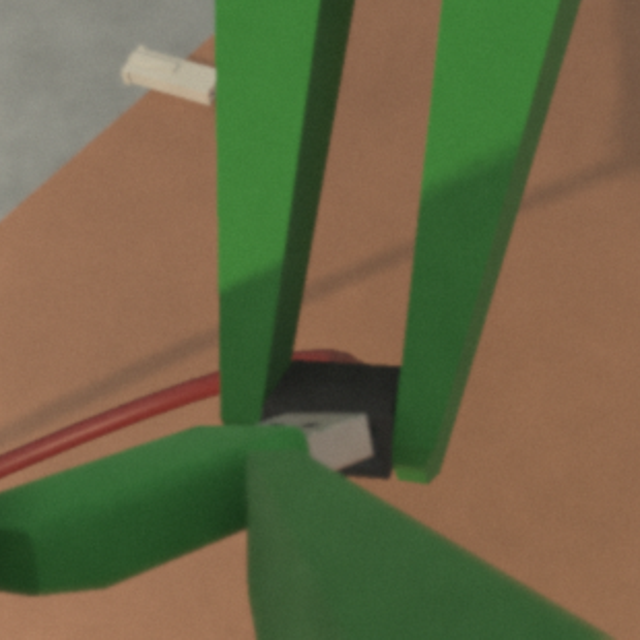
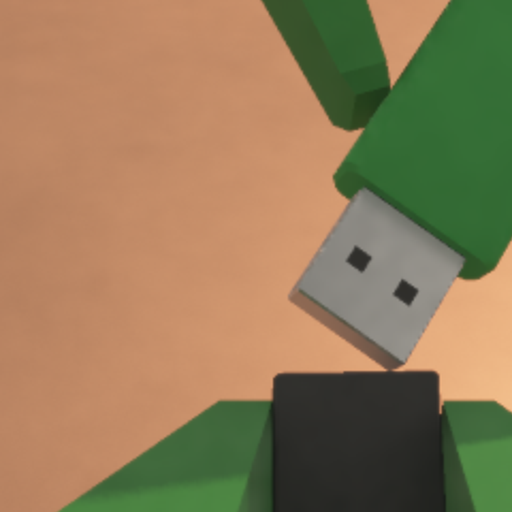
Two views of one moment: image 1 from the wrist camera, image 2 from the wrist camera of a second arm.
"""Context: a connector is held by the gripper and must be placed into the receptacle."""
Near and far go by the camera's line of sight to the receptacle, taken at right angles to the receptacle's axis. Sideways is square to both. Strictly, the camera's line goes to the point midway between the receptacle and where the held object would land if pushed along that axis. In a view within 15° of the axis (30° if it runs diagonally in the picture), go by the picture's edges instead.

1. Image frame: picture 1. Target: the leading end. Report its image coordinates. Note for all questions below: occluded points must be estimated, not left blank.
[329, 433]
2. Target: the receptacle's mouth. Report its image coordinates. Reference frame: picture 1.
[325, 443]
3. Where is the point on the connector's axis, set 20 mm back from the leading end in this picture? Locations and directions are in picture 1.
[200, 481]
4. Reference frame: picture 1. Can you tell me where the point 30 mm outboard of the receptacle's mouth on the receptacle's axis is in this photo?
[281, 540]
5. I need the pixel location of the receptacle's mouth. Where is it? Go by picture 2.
[354, 380]
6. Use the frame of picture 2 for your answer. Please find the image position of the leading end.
[344, 332]
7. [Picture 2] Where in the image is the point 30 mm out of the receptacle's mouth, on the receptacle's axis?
[346, 80]
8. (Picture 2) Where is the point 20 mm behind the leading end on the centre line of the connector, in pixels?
[450, 161]
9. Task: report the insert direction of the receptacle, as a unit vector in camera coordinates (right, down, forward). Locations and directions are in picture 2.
[0.04, 0.87, -0.49]
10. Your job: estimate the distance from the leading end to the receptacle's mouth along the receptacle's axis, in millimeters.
4
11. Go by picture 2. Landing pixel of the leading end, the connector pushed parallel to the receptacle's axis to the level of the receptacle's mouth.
[345, 374]
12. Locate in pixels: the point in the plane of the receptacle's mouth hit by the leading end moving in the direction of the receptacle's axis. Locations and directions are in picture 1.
[333, 423]
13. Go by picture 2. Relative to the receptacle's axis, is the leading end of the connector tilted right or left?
left
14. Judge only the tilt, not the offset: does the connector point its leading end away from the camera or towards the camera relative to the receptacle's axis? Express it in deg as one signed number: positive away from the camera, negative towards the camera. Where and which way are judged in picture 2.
-5
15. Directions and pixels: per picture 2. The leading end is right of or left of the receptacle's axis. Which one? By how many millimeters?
1 mm left
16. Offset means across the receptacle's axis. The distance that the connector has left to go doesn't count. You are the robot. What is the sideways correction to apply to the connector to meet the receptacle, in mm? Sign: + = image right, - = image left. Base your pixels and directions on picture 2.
+1 mm
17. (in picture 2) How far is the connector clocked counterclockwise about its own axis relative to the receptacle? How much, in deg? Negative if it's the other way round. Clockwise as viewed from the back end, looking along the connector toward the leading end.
+13
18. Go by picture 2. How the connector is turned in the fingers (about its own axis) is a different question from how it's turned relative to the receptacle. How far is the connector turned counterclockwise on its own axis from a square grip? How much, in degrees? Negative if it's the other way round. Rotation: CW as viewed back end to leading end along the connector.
+15
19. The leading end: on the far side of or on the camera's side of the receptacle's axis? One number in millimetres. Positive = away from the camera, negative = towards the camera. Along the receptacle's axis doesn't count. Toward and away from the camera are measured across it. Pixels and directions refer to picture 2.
-2
